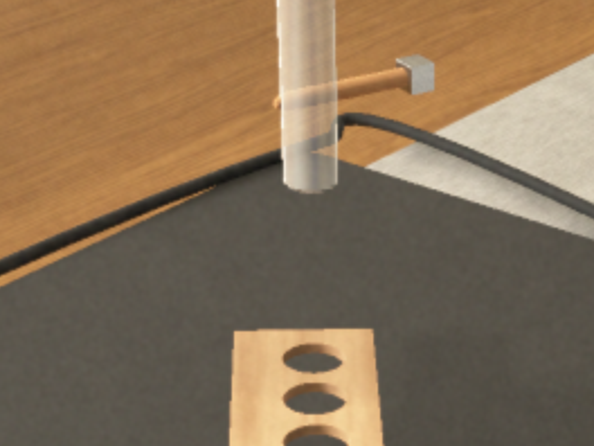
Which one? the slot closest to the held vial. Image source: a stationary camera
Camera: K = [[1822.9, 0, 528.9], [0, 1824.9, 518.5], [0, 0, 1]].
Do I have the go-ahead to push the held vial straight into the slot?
Yes. It's lined up and straight, so guide it straight in.
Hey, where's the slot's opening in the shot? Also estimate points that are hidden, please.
(315, 398)
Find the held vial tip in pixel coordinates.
(311, 183)
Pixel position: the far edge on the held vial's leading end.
(310, 173)
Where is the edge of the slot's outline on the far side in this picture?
(314, 382)
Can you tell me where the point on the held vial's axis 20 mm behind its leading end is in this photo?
(308, 106)
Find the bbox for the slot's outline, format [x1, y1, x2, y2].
[282, 382, 347, 414]
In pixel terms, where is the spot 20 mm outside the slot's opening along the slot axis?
(313, 331)
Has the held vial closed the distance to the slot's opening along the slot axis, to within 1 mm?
No
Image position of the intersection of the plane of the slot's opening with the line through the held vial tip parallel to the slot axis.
(316, 398)
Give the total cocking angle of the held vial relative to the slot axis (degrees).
0
